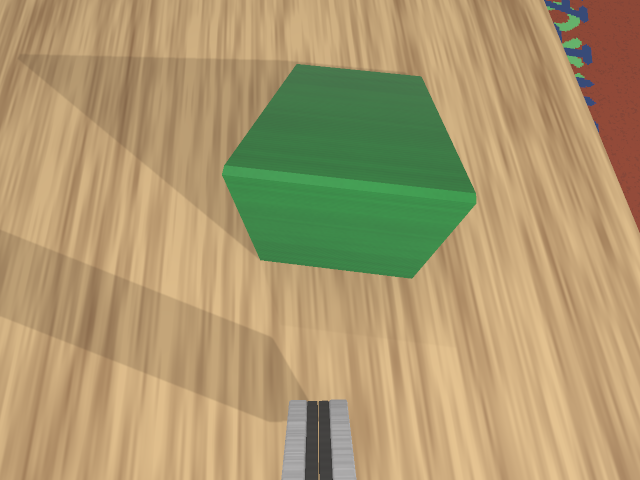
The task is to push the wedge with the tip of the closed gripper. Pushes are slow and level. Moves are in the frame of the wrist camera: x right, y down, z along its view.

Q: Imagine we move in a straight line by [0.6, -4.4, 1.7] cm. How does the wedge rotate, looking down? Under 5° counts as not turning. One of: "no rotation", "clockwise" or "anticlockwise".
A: no rotation

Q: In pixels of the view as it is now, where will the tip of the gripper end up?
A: [338, 236]

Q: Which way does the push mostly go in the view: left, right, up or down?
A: up

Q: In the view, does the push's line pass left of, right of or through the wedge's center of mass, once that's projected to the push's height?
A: Through it
